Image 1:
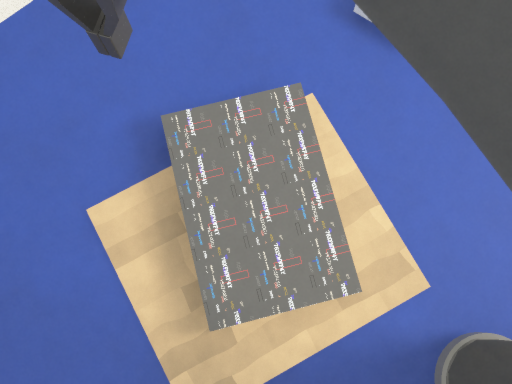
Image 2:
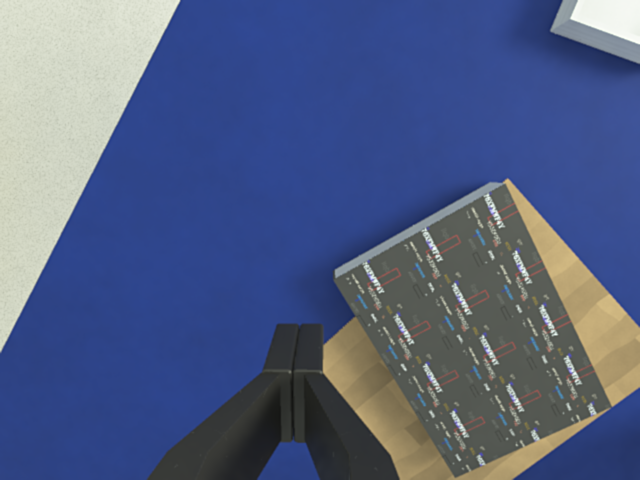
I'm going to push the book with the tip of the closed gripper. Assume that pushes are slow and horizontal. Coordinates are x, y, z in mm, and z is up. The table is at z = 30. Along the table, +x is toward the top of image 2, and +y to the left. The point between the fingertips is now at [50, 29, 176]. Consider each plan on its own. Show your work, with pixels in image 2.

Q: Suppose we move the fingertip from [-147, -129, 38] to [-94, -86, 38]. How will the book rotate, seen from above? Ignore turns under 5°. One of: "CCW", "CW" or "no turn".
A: Center of mass: [471, 338]
Path: [481, 465] to [439, 415]
Looking along the push, its line passes 65 mm left of the center of mass.
Pushing on the left turns it clockwise.
Answer: CW

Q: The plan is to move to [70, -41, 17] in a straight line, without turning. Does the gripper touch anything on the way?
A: Path of the gripper's tip: [300, 352] to [393, 233]
Height above the table: 146 mm to -13 mm
After 135 mm, a finger hits the book at [381, 253].
Answer: Yes

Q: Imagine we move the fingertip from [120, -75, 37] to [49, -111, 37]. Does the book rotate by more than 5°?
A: Center of mass: [471, 338]
Path: [446, 176] to [482, 264]
Looking along the push, its line passes 33 mm left of the center of mass.
Pushing on the left turns it clockwise.
Answer: Yes

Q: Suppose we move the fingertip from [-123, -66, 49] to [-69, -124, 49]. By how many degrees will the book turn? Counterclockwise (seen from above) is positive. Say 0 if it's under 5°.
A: Center of mass: [471, 338]
Path: [418, 452] to [490, 400]
Looking along the push, its line passes 52 mm right of the center of mass.
Pushing on the right turns it counterclockwise.
Answer: 24

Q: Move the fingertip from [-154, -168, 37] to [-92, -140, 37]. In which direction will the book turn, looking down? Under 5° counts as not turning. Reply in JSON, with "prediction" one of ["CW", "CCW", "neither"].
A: Center of mass: [471, 338]
Path: [521, 470] to [499, 413]
Looking along the push, its line passes 1 mm left of the center of mass.
That leaves almost no lever to turn it.
Answer: {"prediction": "neither"}
